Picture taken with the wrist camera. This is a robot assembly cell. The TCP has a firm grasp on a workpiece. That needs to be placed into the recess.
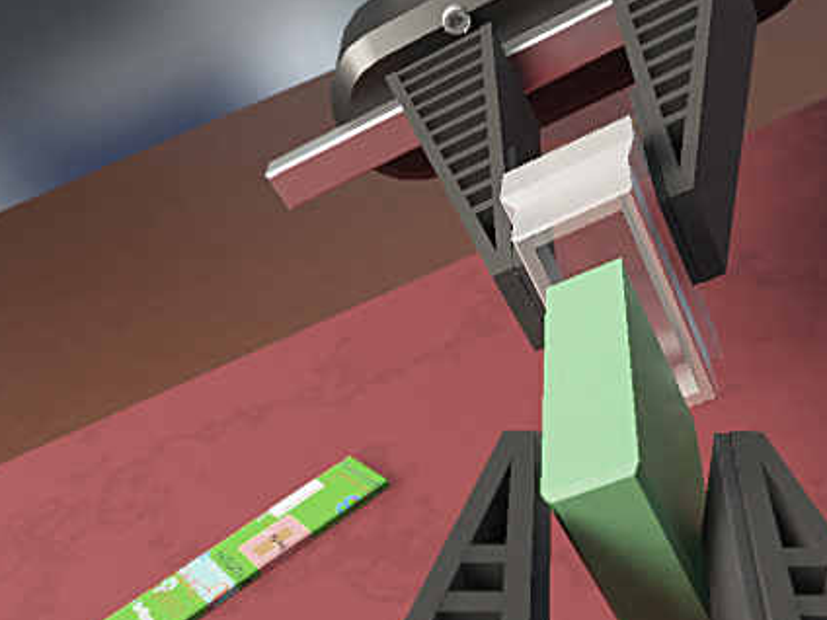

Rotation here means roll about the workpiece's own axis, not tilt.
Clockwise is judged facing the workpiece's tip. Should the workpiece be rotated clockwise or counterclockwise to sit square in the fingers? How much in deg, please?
24.9° counterclockwise
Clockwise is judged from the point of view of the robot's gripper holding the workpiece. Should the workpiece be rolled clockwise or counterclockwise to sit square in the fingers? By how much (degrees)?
24.9° clockwise
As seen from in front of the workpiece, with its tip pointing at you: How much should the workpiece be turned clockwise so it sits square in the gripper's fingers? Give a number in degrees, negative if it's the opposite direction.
-24.9
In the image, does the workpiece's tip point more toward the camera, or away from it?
away
